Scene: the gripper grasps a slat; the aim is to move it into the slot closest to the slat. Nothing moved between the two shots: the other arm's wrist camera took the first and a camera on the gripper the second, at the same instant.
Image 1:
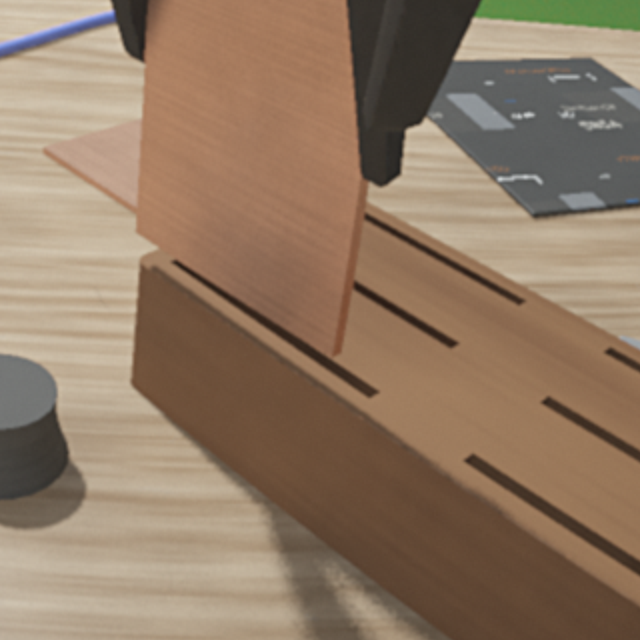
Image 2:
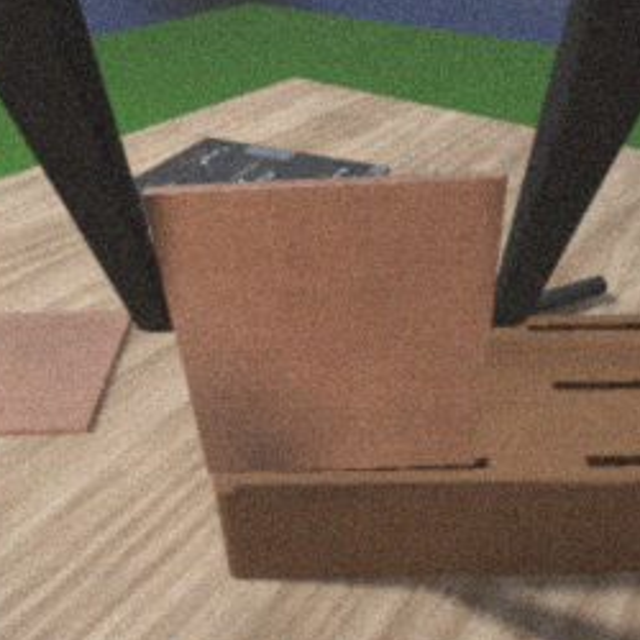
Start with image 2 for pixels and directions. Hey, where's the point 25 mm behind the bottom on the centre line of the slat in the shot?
(335, 383)
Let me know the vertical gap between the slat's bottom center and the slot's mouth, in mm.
8
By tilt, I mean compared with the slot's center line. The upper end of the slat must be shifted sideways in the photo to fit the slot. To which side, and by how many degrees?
Right, 2.0°
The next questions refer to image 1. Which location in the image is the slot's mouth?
(267, 323)
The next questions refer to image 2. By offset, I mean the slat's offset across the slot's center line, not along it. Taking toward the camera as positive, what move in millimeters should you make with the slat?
-7 mm
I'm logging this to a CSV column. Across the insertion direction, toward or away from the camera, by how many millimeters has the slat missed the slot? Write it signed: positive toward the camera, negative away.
7
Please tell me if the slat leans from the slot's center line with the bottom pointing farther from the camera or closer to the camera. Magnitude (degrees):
0.6° closer
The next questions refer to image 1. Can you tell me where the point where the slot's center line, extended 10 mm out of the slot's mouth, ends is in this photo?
(273, 284)
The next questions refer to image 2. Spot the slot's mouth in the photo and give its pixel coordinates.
(365, 465)
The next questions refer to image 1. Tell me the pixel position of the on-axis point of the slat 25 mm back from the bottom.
(241, 182)
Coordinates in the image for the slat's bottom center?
(230, 289)
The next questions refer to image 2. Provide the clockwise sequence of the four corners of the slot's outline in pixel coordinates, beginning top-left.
(240, 461), (488, 457), (491, 468), (239, 473)
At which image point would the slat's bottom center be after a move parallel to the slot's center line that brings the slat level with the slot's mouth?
(340, 486)
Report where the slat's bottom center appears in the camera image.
(340, 465)
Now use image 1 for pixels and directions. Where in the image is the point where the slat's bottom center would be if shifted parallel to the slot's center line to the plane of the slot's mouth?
(226, 319)
